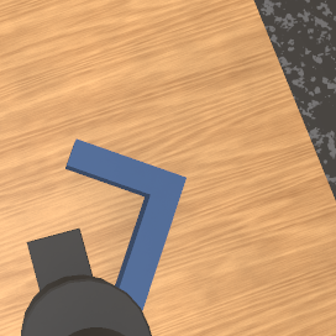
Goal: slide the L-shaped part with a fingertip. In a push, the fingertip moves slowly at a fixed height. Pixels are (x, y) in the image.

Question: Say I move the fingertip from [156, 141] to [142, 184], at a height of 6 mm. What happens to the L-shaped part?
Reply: It slides along with almost no turn.

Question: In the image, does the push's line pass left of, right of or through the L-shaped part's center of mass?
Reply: Through it

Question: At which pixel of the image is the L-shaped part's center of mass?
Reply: [133, 214]

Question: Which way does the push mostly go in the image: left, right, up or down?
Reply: down
